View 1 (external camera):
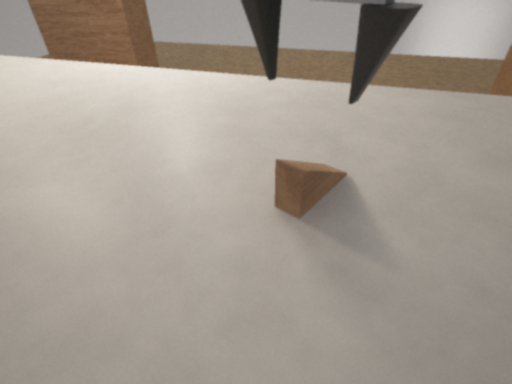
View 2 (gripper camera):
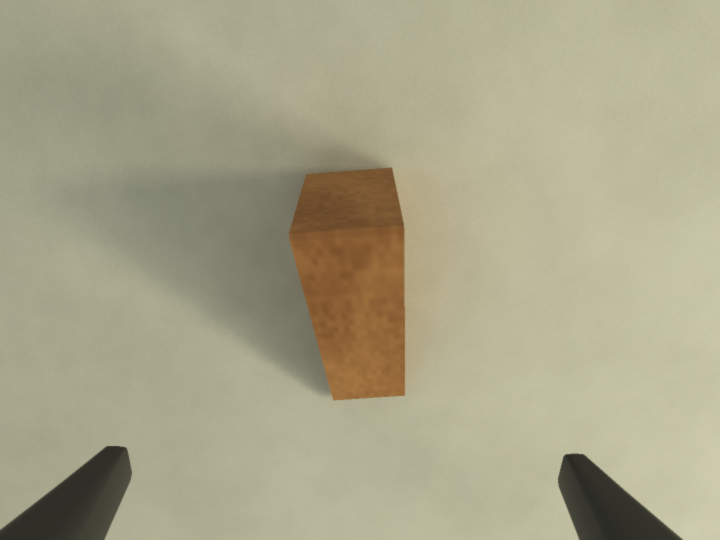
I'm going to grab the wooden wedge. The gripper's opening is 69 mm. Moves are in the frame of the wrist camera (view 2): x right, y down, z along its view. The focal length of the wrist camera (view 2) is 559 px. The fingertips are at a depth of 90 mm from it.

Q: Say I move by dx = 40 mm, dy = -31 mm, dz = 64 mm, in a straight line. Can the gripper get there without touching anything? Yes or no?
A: No

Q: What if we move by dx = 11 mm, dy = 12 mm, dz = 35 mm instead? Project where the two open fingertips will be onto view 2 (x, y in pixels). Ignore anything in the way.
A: (244, 462) and (553, 467)

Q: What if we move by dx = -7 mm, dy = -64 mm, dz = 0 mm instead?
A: (86, 60) and (517, 72)
